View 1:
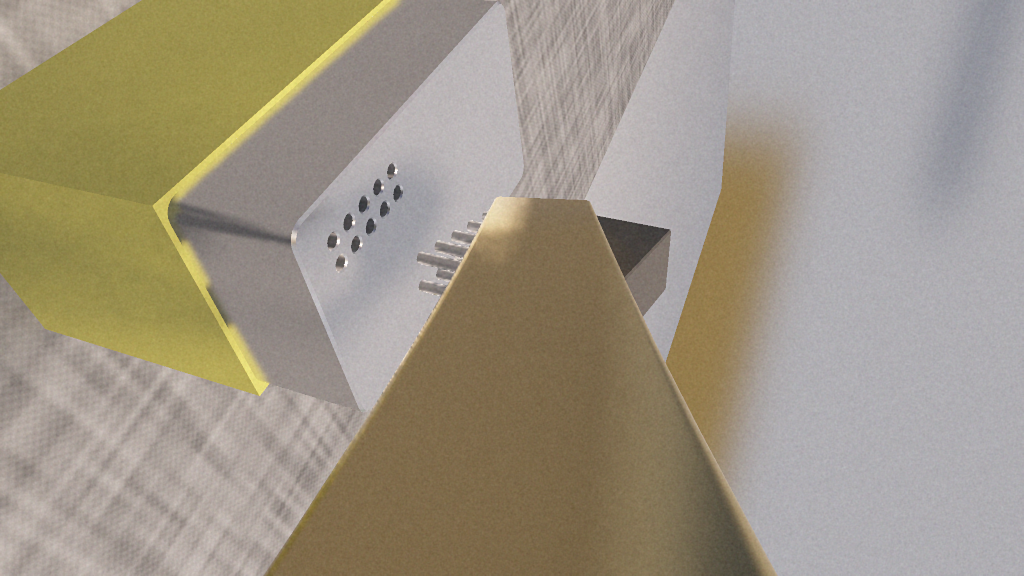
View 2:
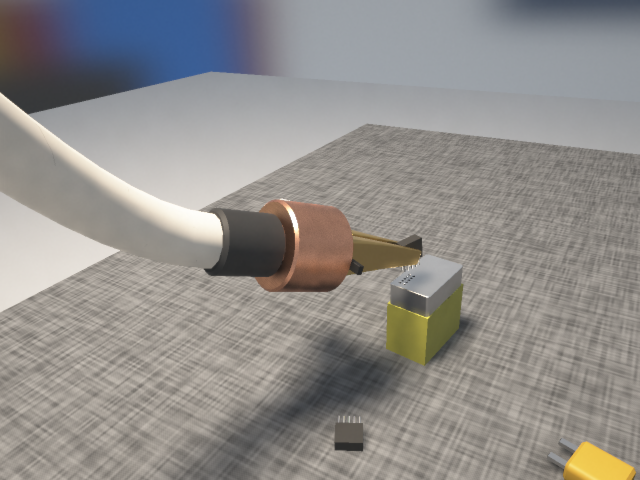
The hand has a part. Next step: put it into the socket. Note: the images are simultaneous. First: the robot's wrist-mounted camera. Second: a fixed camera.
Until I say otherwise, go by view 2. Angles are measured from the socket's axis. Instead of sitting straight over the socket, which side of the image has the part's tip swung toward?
Right
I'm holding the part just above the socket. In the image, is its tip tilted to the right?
Yes
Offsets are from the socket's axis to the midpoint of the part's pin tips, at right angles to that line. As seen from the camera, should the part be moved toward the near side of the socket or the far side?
far
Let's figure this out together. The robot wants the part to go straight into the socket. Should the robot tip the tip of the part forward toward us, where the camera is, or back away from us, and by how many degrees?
Forward toward us, 3 degrees.
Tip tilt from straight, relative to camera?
3° away from the camera.
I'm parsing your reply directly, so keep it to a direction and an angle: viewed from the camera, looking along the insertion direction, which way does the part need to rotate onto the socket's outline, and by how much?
counterclockwise 18°
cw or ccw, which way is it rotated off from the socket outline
cw
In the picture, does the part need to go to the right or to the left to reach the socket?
It needs to go to the left.
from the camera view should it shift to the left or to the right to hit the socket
to the left
